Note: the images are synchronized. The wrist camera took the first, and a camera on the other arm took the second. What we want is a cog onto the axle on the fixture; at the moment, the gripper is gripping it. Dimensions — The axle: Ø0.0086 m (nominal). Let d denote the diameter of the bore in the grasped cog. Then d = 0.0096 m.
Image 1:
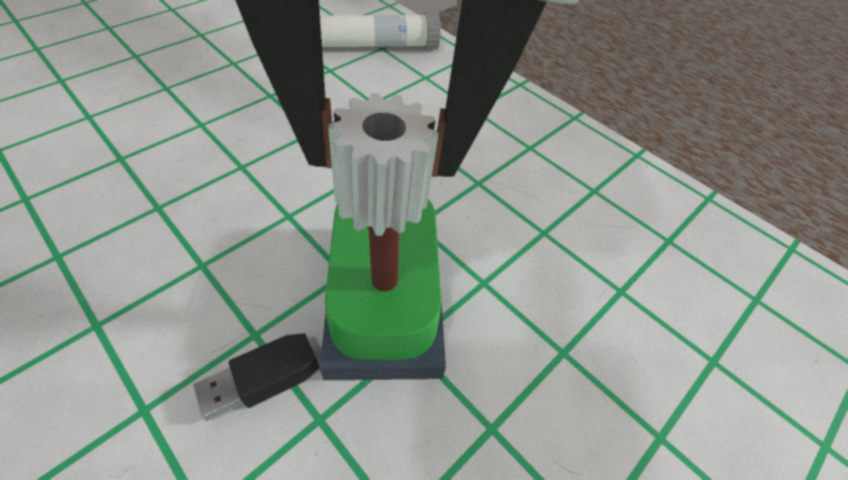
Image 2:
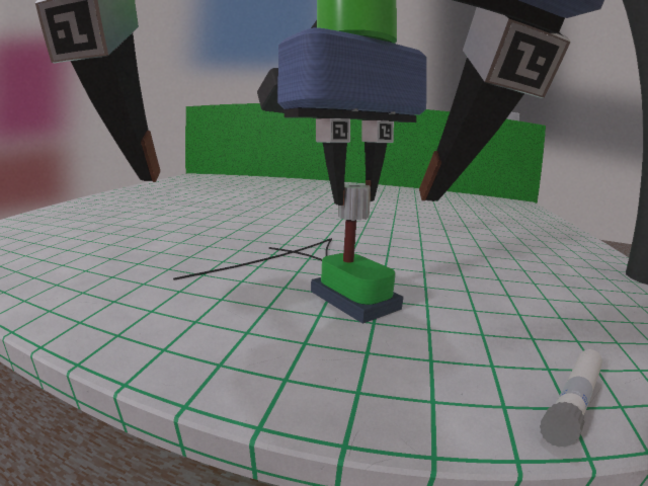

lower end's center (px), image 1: (381, 198)
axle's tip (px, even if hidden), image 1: (383, 212)
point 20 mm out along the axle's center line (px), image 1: (382, 155)
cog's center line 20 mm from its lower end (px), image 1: (383, 139)
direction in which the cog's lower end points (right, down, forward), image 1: [-0.10, 0.60, 0.80]
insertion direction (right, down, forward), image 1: [-0.06, 0.61, 0.79]
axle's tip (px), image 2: (351, 220)
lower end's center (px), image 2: (353, 216)
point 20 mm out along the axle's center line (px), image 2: (352, 194)
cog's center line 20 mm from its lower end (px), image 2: (354, 190)
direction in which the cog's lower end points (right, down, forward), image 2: [0.00, 0.95, 0.30]
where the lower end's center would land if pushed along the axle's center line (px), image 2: (353, 220)
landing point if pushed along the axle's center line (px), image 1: (381, 206)

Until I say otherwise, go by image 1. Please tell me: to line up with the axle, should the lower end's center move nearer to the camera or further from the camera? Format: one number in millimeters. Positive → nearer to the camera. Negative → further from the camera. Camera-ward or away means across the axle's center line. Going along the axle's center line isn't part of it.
2.1

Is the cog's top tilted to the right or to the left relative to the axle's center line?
right

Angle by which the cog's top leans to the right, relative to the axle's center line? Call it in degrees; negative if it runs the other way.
2
